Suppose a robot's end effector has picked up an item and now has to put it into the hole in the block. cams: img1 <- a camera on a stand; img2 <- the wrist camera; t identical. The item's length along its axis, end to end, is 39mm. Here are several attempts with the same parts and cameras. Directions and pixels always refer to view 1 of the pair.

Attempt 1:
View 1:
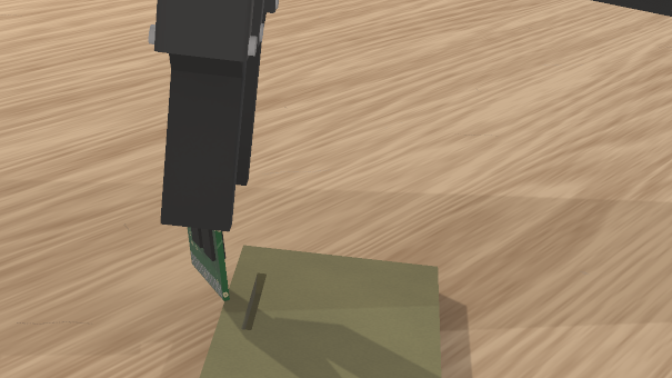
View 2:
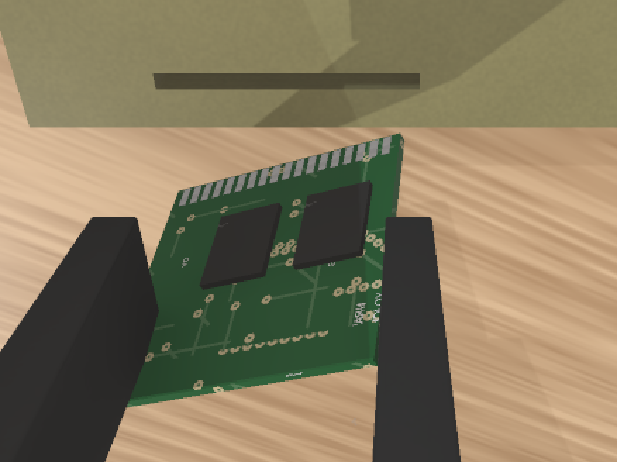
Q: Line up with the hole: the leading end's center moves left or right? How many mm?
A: Right, 12.1 mm
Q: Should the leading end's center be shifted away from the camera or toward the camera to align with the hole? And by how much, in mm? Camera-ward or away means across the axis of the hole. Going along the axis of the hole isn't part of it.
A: Toward, 1.7 mm
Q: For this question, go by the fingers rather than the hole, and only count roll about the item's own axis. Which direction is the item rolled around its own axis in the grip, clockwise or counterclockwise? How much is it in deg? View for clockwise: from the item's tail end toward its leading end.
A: Counterclockwise, 21 degrees
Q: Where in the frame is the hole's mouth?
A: (254, 300)
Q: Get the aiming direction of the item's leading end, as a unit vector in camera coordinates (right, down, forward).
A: [0.10, 0.98, 0.19]

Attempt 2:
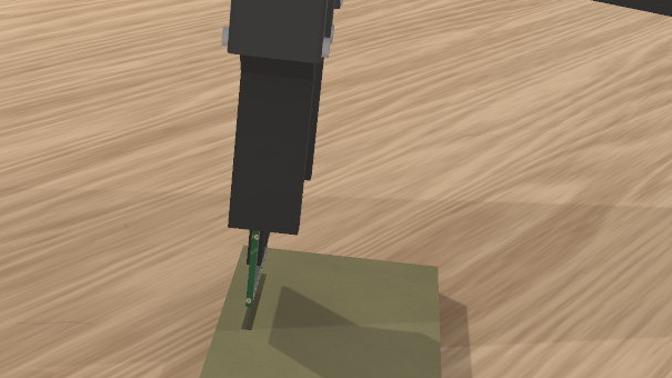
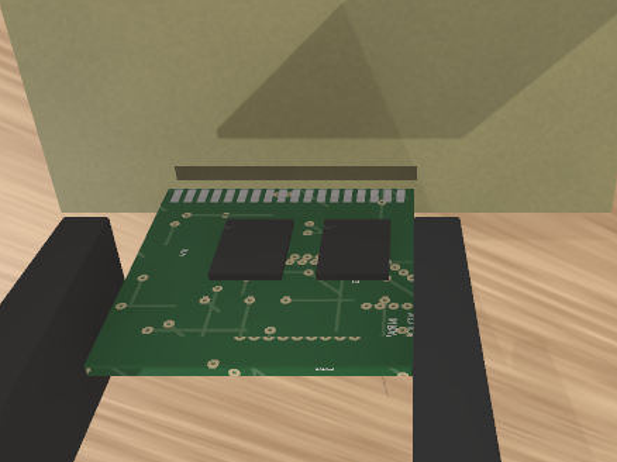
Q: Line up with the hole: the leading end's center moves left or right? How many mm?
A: 0.0 mm
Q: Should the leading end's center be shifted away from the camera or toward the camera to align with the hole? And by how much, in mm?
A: 0.0 mm
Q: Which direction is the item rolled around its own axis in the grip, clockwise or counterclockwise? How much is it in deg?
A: 0 degrees
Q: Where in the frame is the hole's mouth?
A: (254, 300)
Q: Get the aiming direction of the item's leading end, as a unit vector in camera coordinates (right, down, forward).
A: [-0.12, 0.96, 0.25]

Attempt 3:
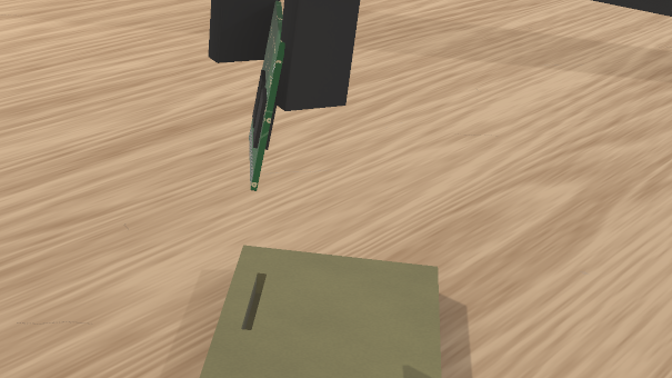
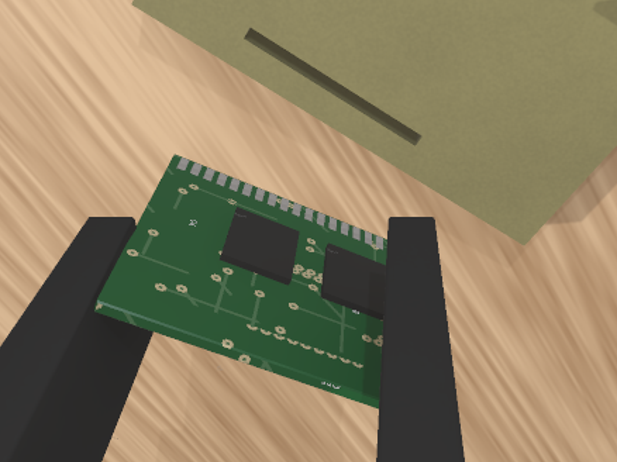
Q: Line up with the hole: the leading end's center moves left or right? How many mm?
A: Right, 3.9 mm
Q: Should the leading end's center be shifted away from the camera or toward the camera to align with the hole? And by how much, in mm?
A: Away, 0.2 mm
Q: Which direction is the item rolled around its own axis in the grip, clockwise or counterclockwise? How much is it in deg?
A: Clockwise, 26 degrees
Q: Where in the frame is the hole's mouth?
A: (254, 300)
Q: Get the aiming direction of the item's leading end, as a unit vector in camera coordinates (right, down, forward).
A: [-0.22, 0.93, 0.30]
